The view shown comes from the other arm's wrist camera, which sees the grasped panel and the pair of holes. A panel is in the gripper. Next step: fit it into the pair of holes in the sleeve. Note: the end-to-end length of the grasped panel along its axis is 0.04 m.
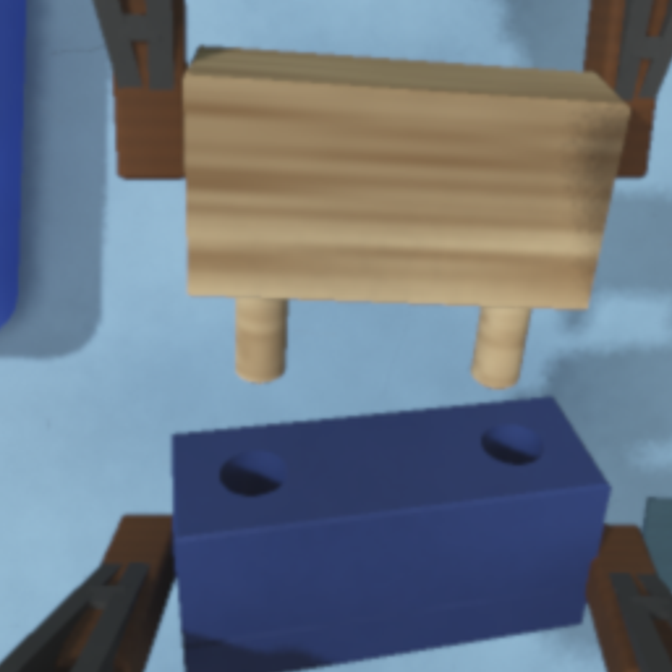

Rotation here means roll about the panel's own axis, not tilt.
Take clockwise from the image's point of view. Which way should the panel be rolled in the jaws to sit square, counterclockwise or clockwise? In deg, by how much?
Counterclockwise, 8 deg
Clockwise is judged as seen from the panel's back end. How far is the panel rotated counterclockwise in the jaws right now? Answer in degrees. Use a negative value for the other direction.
-8
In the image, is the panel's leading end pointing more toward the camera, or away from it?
Away
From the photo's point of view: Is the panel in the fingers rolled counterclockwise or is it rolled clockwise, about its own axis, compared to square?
Clockwise
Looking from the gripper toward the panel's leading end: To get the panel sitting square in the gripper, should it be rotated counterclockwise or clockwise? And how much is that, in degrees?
Counterclockwise, 8 deg
